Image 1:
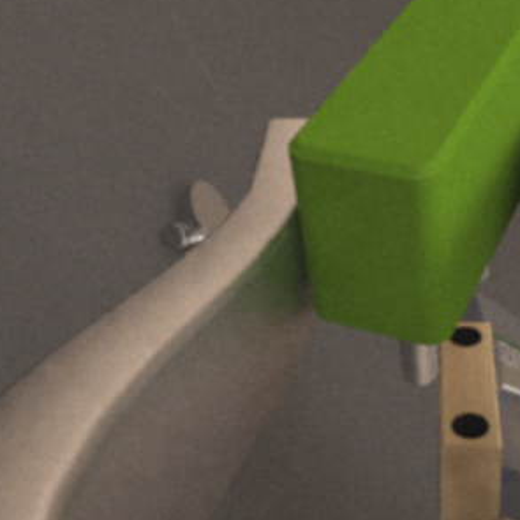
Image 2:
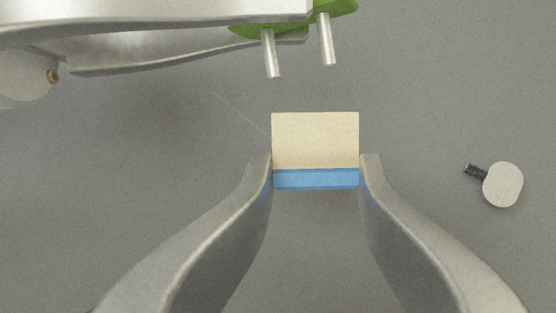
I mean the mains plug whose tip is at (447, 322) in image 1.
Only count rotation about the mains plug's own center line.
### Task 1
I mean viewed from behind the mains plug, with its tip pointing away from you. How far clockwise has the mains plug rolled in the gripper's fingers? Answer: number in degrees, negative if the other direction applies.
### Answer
22

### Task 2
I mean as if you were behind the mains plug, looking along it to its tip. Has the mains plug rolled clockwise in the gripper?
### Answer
Yes

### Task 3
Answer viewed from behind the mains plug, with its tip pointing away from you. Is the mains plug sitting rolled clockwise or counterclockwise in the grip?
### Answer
Clockwise
